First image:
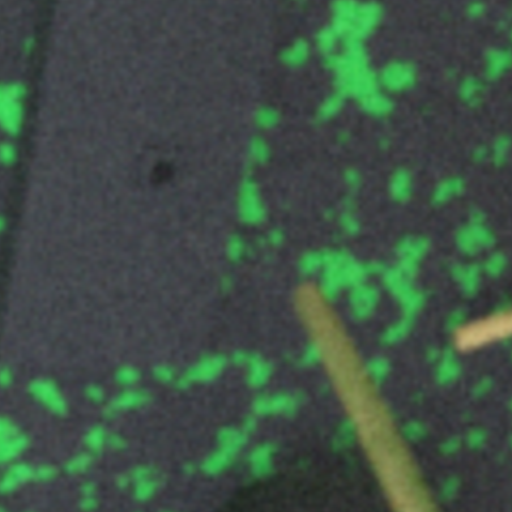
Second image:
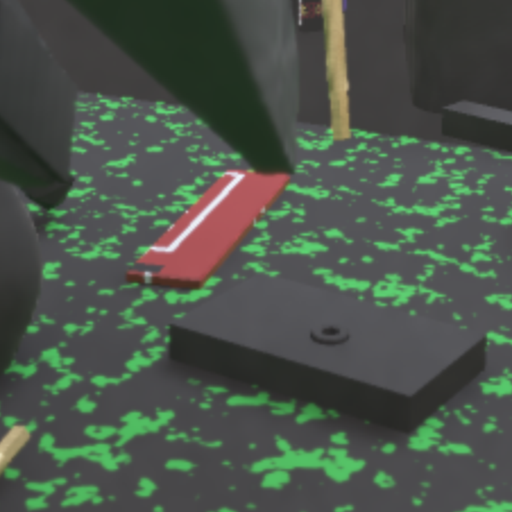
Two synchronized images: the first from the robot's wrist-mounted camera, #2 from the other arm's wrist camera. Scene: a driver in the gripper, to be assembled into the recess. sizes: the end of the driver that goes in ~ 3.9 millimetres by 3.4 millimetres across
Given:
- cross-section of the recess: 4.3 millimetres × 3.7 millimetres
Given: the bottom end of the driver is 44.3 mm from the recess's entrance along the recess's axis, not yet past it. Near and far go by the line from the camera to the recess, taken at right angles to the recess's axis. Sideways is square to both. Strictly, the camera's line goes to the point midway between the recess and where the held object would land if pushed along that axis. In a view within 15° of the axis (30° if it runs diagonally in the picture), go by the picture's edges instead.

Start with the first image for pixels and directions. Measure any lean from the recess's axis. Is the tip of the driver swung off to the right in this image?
Yes.
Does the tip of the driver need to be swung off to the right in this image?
No.
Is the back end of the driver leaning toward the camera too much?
No
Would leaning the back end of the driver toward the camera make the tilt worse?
No
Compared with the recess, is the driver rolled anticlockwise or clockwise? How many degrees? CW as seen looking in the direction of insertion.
Hard to tell from this view: probably between 12 deg clockwise and 25 deg anticlockwise. A closer look or another angle would help.
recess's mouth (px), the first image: (164, 174)
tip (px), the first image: (307, 294)
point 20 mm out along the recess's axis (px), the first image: (215, 230)
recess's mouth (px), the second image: (330, 330)
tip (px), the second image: (341, 138)
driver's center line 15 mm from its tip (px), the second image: (336, 65)
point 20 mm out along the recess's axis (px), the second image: (332, 244)
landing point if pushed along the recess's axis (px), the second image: (336, 336)
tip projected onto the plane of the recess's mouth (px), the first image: (177, 158)
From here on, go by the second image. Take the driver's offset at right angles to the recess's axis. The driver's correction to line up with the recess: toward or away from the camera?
Away
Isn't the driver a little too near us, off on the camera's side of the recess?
Yes
